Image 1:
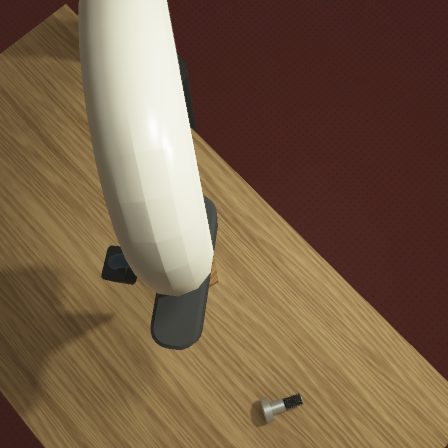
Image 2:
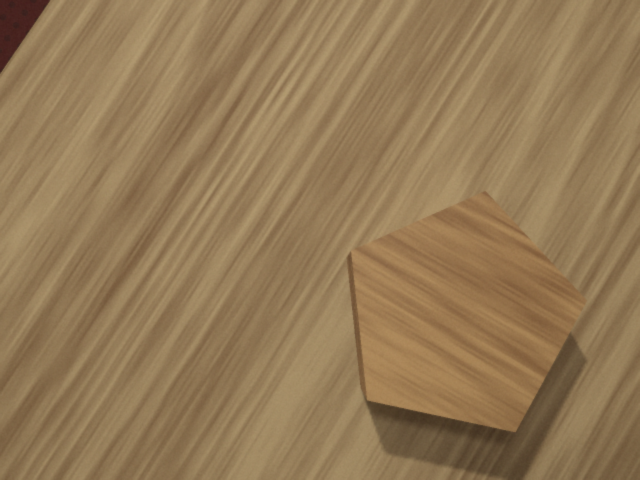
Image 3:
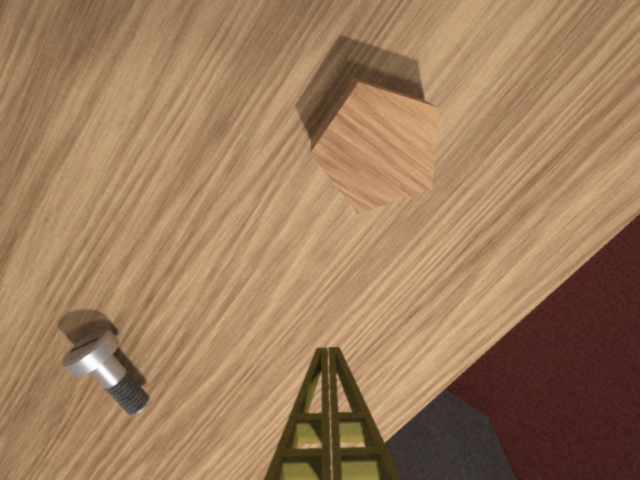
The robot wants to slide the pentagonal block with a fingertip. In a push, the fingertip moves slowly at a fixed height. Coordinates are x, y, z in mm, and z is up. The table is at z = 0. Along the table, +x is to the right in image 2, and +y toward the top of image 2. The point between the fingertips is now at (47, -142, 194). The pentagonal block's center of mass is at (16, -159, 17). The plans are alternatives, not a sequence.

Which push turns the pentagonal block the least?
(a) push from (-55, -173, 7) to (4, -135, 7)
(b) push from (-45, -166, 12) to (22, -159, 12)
(b)
